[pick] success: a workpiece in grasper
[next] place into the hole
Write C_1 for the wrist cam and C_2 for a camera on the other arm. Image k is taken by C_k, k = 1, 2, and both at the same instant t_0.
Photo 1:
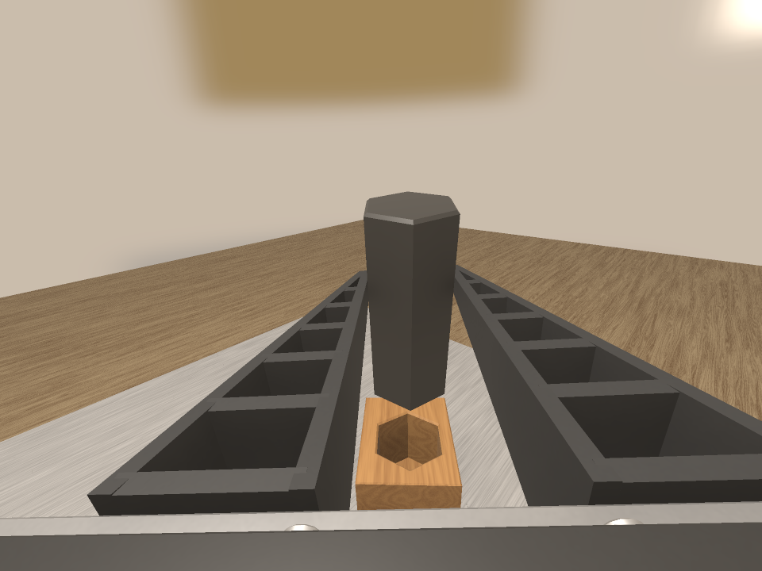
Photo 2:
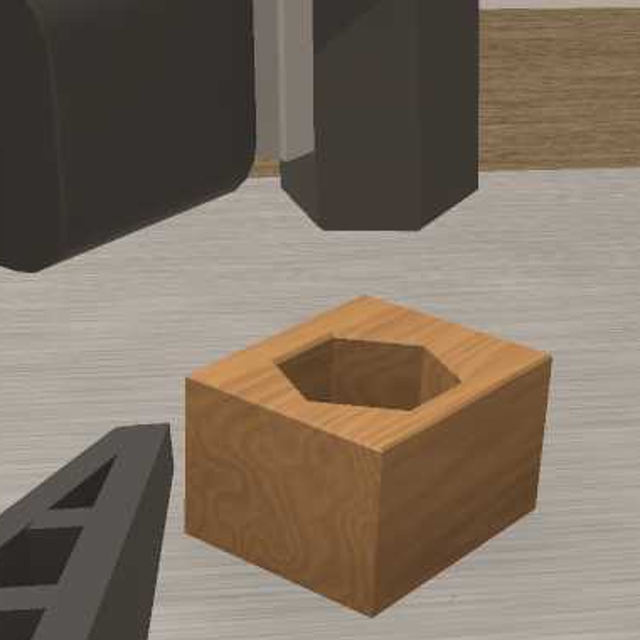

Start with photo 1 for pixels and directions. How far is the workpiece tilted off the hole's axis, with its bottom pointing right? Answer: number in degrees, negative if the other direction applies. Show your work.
Bottom at [408, 380]
50 mm back along its center line: [409, 295]
If it were straight, that would be at [407, 287]
The difference has a component of 1.7 px right
At about 2.32 px/mm, that's 1.7 / 2.32 = 0.7 mm
Its back end leans asin(0.7 / 50) = 1° that way, so its bottom points left
Answer: -1

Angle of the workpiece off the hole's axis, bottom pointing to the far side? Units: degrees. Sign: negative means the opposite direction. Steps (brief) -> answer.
Bottom at [408, 380]
50 mm back along its center line: [409, 295]
If it were straight, that would be at [407, 287]
The difference has a component of 6.7 px to the near side
At about 0.88 px/mm, that's 6.7 / 0.88 = 7.6 mm
Its back end leans asin(7.6 / 50) = 9° that way, so its bottom points to the far side
Answer: +9

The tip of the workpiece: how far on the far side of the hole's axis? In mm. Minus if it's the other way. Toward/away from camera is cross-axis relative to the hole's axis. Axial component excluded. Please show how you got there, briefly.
Photo 1: bottom at [408, 380], hole at [408, 437]
Photo 2: bottom at [378, 194], hole at [369, 369]
Let g be the gap along the axis, d the offset away from photo 1's camera, and s the offset to the right in photo 1
s ≈ 0.0 mm
In photo 1 it looks 25.7 mm out along the axis: 0.7 g + 0.72 d = 25.7
In photo 2 it looks 33.6 mm out along the axis: 0.91 g + 0.33 d - 0.25 s = 33.6
Solving: g = 37.0 mm, d = -0.3 mm
Answer: -0.3
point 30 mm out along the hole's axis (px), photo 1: [408, 392]
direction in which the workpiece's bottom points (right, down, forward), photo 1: [0.04, 0.87, 0.50]
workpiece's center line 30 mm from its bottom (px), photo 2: [374, 44]
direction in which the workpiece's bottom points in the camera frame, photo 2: [0.06, 0.81, 0.58]
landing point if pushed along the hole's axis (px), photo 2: [368, 369]
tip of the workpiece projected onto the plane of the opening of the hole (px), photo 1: [408, 437]

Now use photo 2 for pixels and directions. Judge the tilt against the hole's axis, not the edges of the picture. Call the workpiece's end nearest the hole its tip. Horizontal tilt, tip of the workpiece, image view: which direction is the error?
Right

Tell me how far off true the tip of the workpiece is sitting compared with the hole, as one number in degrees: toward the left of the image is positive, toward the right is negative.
-5°
